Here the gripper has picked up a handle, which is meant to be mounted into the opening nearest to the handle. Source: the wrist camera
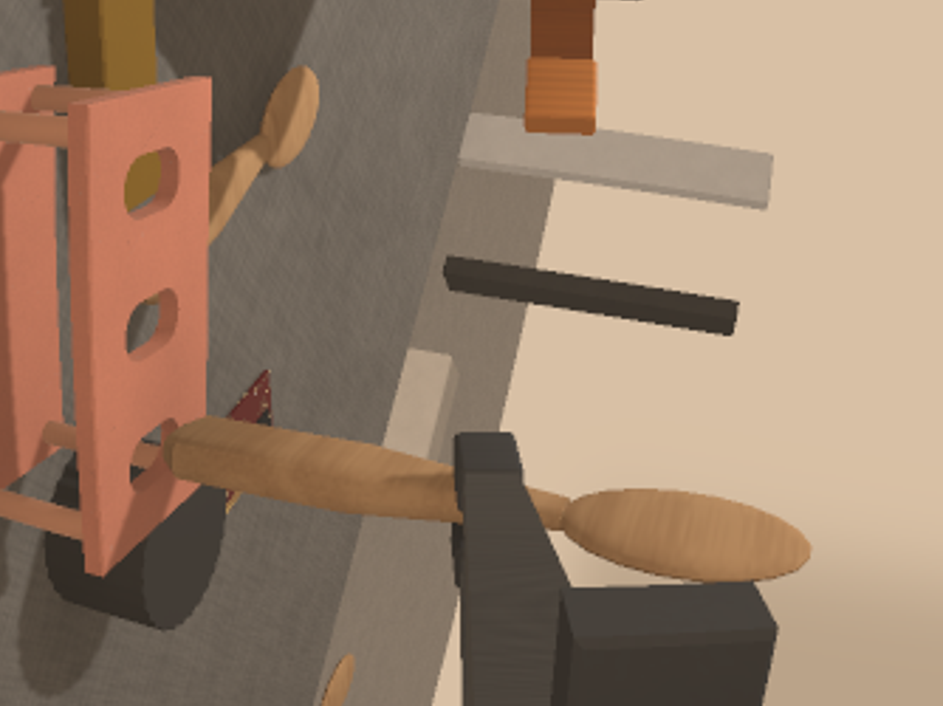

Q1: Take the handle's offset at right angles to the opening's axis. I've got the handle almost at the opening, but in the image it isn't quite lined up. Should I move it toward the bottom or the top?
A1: bottom
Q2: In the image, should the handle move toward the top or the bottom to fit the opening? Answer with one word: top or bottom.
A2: bottom
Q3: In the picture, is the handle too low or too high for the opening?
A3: It's too high in the picture.
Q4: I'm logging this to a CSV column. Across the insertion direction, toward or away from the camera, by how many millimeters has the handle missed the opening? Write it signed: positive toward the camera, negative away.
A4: -6
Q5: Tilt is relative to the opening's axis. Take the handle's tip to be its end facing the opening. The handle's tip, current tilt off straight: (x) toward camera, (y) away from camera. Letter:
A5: y
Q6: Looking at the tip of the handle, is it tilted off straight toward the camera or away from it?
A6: Away
